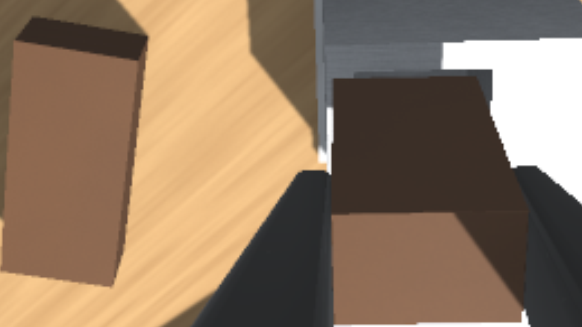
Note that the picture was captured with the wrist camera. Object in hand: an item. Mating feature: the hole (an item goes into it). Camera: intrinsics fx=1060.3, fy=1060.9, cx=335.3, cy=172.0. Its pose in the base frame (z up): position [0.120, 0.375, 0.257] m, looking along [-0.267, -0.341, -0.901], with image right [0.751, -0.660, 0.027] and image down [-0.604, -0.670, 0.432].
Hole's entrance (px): (423,113)
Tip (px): (404,121)
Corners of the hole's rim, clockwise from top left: (354,72), (493,68), (489,152), (355,156)
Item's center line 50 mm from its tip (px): (421,224)
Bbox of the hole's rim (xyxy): [354, 68, 493, 156]
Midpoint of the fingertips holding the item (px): (417,204)
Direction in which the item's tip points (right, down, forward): [0.00, -0.39, 0.92]
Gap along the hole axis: 12.7 mm
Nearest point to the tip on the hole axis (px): (429,135)
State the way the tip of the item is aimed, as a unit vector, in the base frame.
[-0.01, -0.05, -1.00]
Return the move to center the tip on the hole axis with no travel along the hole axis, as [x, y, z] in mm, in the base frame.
[1.8, -6.2, 0.0]
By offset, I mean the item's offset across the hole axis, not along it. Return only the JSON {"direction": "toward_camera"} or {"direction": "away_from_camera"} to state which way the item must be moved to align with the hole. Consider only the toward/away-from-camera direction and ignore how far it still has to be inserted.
{"direction": "away_from_camera"}
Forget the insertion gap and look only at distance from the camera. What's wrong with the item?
Too close to the camera.
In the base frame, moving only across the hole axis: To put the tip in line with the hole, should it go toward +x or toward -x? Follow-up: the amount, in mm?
+x, 1.8 mm
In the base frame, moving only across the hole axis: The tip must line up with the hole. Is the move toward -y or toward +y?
-y
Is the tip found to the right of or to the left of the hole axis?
Left
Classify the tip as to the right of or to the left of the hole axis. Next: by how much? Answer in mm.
Left, 4.4 mm
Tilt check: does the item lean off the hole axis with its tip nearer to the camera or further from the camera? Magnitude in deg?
Further, 3°
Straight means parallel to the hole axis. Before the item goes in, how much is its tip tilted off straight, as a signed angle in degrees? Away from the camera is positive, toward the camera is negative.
+3°
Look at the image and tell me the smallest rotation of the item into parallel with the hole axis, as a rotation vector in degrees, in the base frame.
[3, 0, 0]
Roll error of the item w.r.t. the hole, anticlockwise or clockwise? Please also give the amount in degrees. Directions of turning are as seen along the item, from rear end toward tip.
0°
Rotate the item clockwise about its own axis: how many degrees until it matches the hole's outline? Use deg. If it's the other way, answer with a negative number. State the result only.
0
